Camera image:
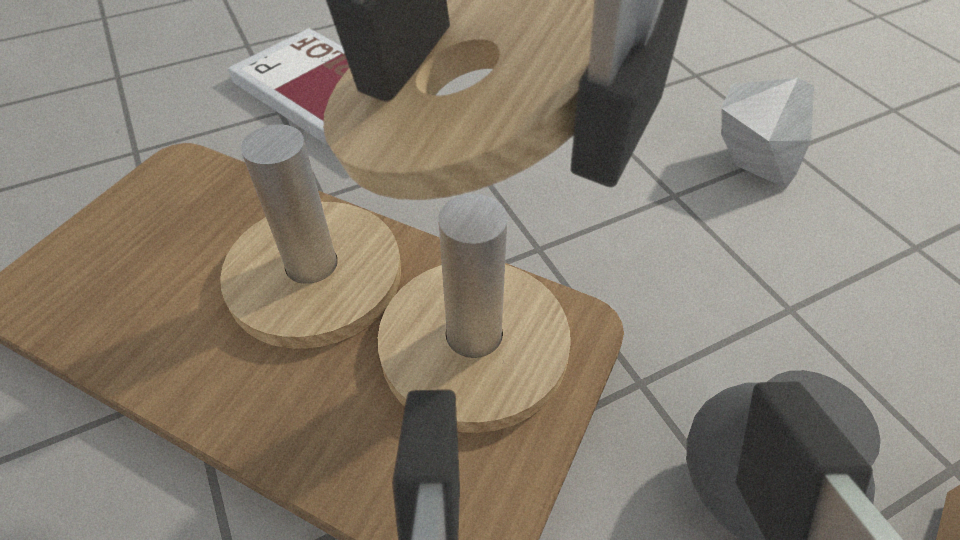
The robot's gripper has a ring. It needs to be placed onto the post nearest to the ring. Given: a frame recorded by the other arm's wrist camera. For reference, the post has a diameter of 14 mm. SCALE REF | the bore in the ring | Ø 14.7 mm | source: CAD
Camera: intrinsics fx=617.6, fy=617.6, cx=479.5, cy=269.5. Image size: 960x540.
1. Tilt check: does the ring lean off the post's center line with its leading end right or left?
Right
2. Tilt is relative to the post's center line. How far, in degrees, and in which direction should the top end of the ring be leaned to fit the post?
20° to the right
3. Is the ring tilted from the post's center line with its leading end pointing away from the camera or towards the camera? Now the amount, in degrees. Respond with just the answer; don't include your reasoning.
Towards, 1°
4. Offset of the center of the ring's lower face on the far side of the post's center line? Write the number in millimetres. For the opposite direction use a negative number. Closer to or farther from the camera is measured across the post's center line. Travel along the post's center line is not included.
1.6
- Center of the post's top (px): [472, 217]
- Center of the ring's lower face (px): [469, 95]
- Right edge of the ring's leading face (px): [613, 49]
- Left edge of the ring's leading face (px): [342, 136]
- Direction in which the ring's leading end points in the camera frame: [0.34, 0.61, 0.72]
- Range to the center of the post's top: 12.6 cm
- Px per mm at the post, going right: 4.9
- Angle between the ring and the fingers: 21°
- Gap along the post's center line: 27.8 mm
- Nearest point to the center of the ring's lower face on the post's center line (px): [471, 101]
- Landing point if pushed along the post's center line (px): [471, 212]
